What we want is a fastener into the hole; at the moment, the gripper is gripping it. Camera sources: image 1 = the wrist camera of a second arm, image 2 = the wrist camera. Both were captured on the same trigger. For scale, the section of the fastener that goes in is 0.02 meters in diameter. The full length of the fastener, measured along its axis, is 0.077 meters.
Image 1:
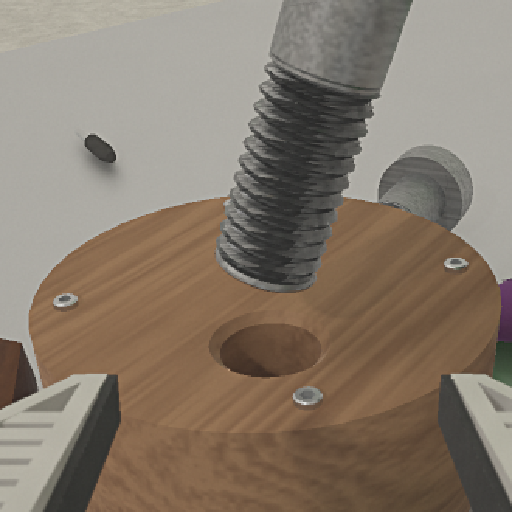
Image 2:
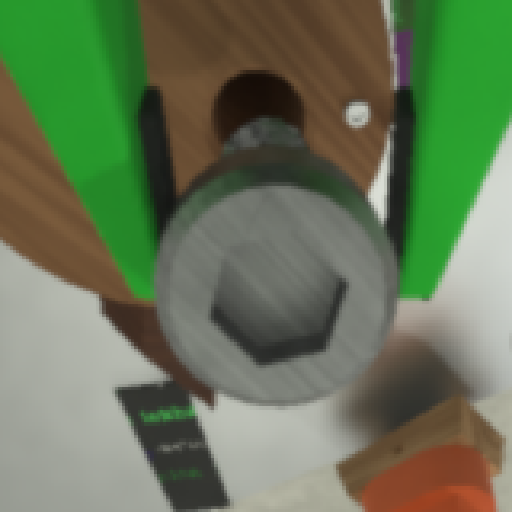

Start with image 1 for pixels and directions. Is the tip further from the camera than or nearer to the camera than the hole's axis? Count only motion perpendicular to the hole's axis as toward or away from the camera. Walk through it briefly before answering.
Image 1: tip at [263, 268], hole at [270, 341]
Image 2: tip at [267, 172], hole at [258, 124]
Let g be the gap along the axis, d the offset away from image 1's camera, and s the offset to the right in image 1
s ≈ -0.4 mm
In image 1 it looks 13.7 mm out along the axis: 0.84 g + 0.55 d = 13.7
In image 2 it looks 1.8 mm across the axis (right is positive): -0.99 d + 0.12 s = 1.8
Solving: g = 17.5 mm, d = -1.9 mm
Answer: Nearer
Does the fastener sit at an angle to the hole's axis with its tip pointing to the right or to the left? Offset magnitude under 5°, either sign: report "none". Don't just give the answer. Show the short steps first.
Tip at [263, 268]
30 mm back along its center line: [312, 111]
If it were straight, that would be at [254, 107]
The difference has a component of 57.8 px to the right
At about 6.01 px/mm, that's 57.8 / 6.01 = 9.6 mm
Its tail end leans asin(9.6 / 30) = 19° that way, so its tip points to the left
Answer: Left
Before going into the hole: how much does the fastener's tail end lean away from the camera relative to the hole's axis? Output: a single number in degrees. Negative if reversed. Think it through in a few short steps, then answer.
If it were straight, the fastener would be seen about 62° from end-on
It's seen about 65° from end-on
Its tail end leans 65 - 62 = 3° further from the camera, so its tip points nearer to the camera
Answer: 3
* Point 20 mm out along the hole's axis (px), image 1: [265, 251]
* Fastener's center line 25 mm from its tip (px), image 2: [270, 202]
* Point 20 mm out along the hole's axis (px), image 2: [259, 175]
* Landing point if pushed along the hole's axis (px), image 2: [267, 128]
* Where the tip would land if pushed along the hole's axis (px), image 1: [268, 347]
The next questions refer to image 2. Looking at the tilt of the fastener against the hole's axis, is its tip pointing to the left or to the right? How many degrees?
Left, 1°
